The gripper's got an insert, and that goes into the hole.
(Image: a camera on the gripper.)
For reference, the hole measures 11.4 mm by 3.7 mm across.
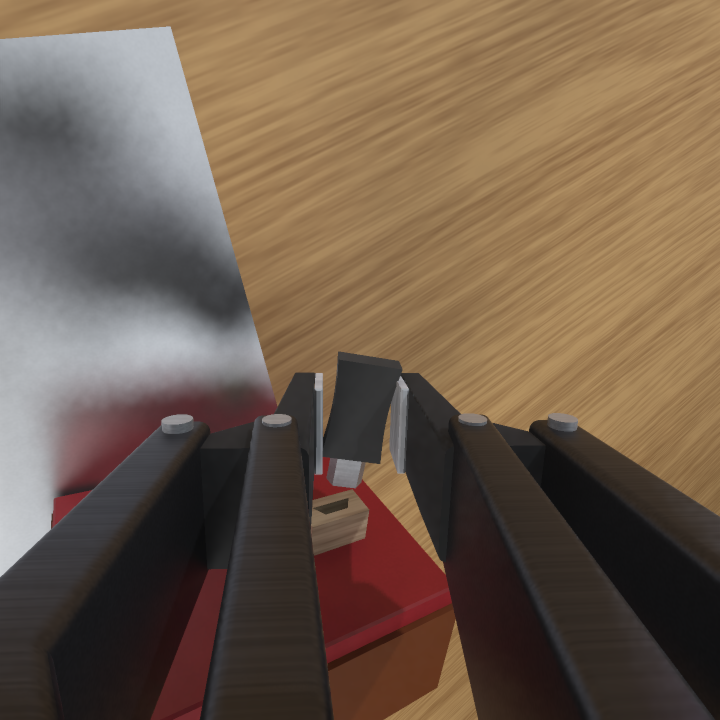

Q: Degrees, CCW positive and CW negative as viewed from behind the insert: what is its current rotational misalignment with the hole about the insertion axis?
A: -26.8°
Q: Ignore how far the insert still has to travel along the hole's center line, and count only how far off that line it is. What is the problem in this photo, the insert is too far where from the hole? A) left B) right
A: B
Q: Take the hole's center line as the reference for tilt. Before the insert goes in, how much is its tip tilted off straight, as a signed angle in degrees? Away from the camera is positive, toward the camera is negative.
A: -2.5°
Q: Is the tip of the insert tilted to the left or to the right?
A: The tip is tilted to the left.
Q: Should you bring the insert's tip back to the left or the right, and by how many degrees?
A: The right, 4.2°
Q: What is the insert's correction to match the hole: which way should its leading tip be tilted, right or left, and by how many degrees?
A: Right, 4.2 degrees
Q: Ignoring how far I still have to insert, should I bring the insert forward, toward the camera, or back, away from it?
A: I should bring it back.
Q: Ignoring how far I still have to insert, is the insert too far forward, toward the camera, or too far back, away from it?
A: It's too far forward.
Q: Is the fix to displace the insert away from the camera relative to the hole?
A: Yes
